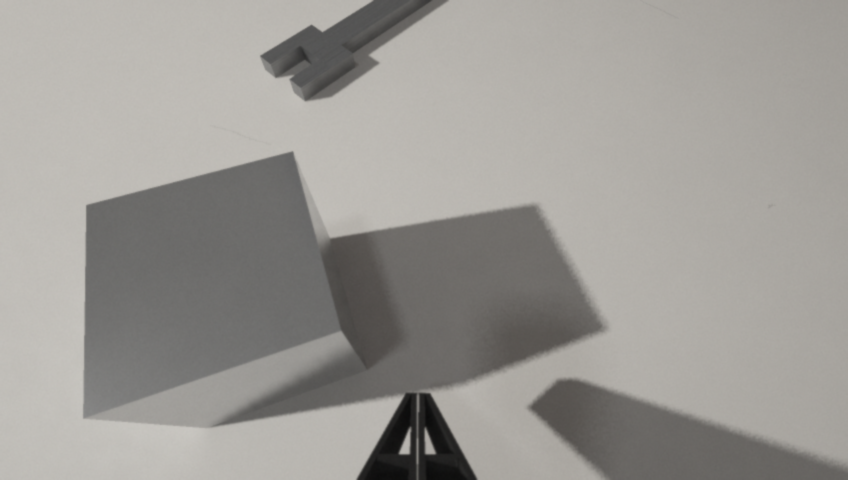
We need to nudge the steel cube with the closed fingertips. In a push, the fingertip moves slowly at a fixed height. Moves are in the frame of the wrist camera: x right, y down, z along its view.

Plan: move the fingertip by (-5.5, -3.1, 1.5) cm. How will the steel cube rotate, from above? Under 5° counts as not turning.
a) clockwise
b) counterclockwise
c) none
b

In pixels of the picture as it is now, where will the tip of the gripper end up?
(241, 290)

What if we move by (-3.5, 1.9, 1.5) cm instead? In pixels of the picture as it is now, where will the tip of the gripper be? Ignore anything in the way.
(307, 449)
